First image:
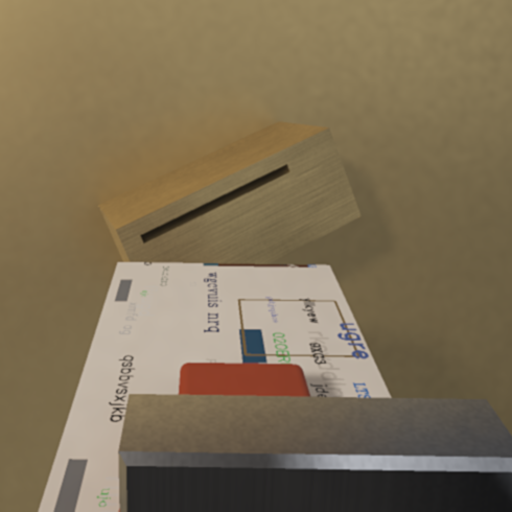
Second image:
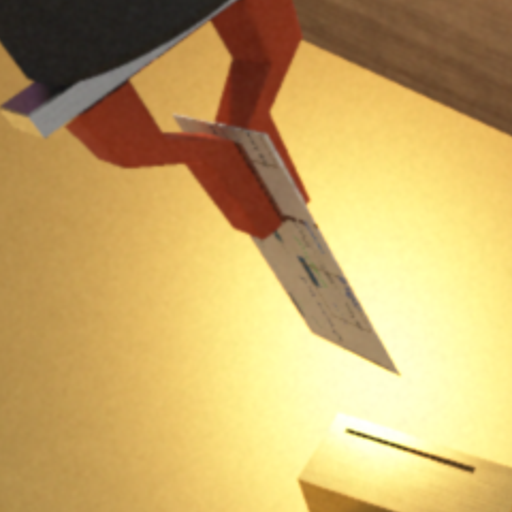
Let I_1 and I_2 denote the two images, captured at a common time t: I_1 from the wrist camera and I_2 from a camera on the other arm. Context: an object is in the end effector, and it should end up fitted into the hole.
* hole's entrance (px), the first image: (217, 202)

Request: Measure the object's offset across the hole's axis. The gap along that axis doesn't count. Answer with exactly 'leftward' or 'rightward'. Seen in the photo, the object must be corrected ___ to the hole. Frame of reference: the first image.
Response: rightward

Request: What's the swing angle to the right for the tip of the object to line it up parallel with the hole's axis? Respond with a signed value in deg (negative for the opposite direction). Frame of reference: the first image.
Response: -17
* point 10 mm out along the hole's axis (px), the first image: (227, 208)

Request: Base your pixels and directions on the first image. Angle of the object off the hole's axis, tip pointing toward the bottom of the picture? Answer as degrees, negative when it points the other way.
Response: -9

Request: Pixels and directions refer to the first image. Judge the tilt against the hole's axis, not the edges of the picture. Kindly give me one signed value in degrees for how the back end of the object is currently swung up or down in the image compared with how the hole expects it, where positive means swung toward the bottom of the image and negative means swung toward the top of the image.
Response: +9°
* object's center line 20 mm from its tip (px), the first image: (226, 303)
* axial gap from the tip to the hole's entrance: 48.1 mm
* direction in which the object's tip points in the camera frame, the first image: [0.01, -0.23, 0.97]
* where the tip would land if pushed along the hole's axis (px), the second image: (371, 439)
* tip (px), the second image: (354, 353)
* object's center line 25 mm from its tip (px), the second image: (320, 297)

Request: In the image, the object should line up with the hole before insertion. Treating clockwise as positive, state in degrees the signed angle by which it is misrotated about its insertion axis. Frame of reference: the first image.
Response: +22°

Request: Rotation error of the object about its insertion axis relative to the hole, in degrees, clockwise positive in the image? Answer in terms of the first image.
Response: +22
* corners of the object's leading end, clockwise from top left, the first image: (123, 261), (323, 264), (323, 268), (123, 265)

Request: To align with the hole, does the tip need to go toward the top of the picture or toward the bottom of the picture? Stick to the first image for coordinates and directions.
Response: up

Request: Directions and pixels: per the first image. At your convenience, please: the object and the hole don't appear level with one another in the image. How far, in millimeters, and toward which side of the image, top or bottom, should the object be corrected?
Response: Toward the top, 6.7 mm
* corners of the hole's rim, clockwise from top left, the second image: (346, 426), (476, 467), (473, 473), (343, 432)
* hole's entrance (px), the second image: (408, 449)
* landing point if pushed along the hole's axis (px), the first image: (176, 224)
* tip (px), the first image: (223, 264)

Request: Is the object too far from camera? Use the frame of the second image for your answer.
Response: Yes

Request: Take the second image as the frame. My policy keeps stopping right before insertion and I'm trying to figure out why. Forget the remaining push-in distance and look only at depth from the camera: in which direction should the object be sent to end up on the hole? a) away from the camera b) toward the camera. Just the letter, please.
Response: b
